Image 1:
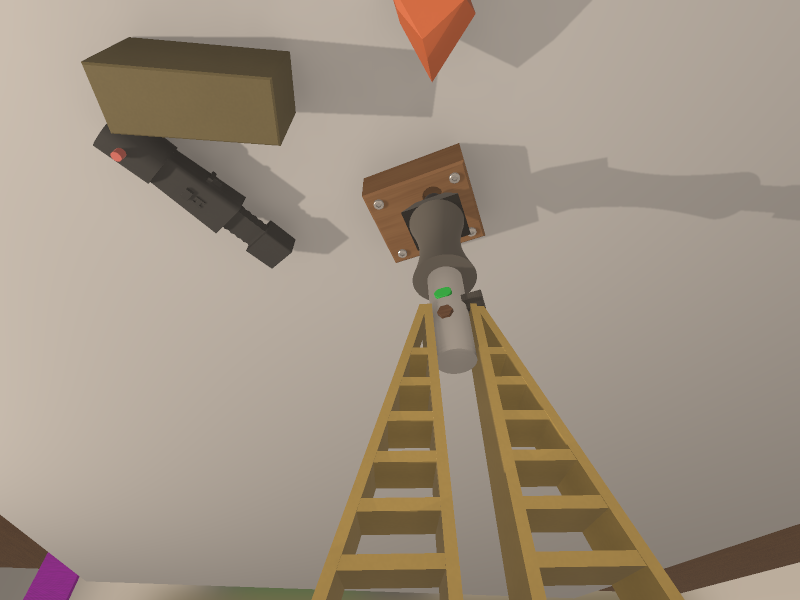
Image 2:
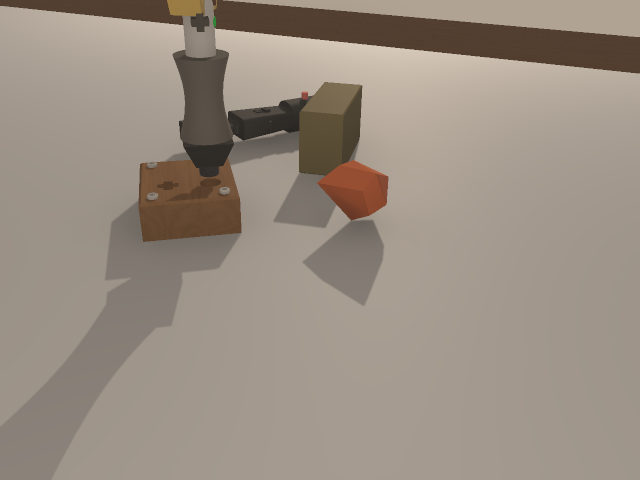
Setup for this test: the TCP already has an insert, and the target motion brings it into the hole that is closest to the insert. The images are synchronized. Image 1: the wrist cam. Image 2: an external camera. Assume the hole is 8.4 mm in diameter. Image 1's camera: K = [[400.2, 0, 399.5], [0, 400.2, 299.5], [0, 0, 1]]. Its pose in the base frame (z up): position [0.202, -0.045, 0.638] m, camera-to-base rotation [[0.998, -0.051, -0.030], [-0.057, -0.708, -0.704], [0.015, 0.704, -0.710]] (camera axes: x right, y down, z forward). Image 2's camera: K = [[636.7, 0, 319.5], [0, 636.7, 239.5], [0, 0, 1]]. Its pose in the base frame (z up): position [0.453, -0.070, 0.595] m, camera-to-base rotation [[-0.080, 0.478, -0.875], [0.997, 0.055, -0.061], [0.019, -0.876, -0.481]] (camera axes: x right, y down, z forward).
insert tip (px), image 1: (433, 201)
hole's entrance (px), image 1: (432, 196)
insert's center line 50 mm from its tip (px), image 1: (445, 282)
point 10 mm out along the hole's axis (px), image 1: (434, 209)
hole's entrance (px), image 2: (210, 182)
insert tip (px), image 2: (209, 173)
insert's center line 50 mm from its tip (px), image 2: (200, 50)
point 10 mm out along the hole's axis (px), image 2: (208, 160)
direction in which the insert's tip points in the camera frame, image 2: [-0.02, 0.88, 0.48]
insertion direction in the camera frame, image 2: [-0.02, 0.88, 0.48]
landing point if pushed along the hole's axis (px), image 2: (210, 182)
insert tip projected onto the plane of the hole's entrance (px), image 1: (432, 196)
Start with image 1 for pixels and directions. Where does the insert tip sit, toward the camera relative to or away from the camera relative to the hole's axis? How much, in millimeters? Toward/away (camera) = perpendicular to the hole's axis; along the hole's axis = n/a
away, 0.1 mm
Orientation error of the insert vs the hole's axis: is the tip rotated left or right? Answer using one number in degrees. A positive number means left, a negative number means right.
0
